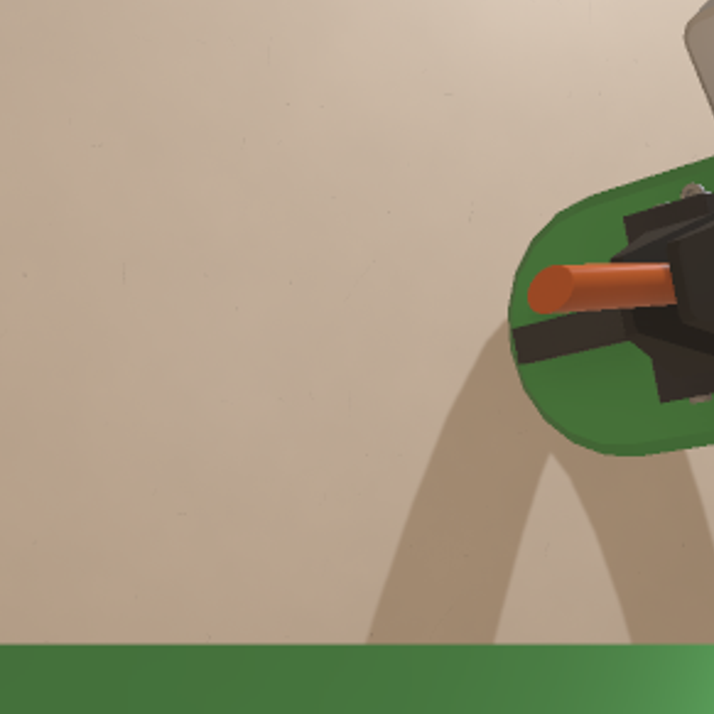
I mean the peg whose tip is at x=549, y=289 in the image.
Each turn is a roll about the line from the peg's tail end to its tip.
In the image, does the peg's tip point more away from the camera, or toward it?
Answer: Toward
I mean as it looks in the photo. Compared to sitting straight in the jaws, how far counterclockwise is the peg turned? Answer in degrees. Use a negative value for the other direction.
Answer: 22
